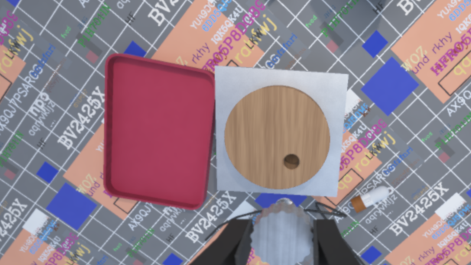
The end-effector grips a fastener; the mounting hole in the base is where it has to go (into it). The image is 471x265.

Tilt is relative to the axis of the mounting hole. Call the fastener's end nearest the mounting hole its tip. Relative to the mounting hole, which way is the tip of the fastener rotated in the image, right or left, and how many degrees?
Left, 2.2 degrees

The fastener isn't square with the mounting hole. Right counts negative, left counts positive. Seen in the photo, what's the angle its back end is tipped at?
-2.2°

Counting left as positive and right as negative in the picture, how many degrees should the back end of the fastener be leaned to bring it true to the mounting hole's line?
2.2°

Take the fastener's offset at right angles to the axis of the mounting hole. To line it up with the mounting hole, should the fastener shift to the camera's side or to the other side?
the camera's side

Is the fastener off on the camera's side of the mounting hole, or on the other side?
the other side

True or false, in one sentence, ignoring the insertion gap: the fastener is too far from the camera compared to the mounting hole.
True, it is too far from the camera.
